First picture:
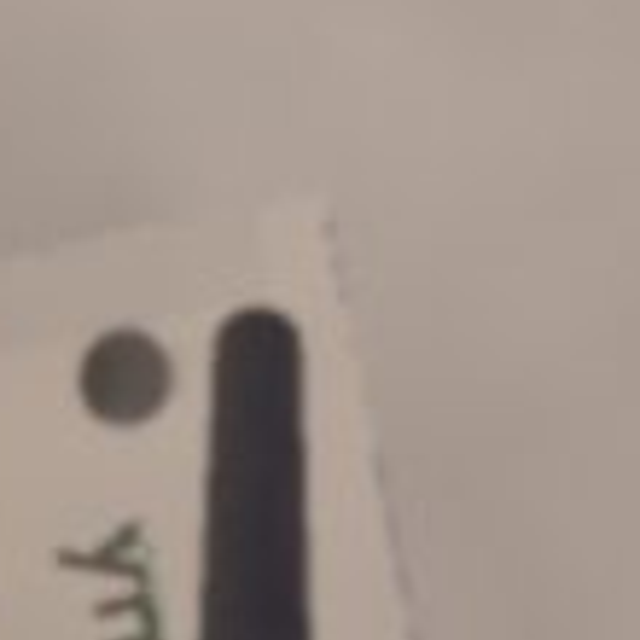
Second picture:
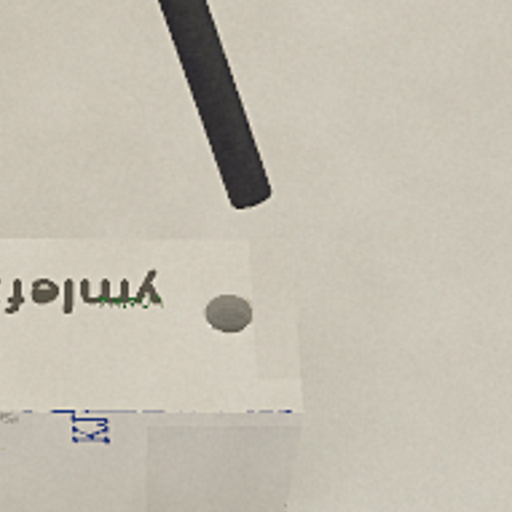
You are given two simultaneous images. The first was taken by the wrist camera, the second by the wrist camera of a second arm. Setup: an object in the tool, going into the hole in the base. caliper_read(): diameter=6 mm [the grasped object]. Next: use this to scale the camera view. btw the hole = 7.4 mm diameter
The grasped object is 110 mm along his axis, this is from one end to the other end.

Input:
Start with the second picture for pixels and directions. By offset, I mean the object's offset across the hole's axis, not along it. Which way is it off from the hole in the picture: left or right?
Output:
Right
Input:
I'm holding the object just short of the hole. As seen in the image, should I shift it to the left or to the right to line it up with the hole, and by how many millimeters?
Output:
To the left, 1.8 mm
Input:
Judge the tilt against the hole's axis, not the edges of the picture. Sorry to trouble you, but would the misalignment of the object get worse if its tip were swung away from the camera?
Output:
No
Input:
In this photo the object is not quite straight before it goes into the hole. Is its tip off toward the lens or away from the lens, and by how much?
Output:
Toward the lens, 23°
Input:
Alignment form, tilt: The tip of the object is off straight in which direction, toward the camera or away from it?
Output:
The tip is off straight by 23° toward the camera.
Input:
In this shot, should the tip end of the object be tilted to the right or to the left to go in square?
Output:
It should be tilted to the left.
